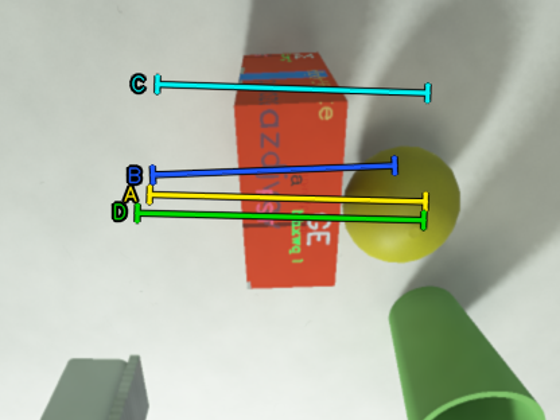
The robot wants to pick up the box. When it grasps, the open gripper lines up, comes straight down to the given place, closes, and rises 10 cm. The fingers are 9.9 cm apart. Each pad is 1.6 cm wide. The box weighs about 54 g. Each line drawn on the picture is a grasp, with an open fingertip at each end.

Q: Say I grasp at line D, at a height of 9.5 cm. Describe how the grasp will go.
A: The fingers miss it, and close on air.
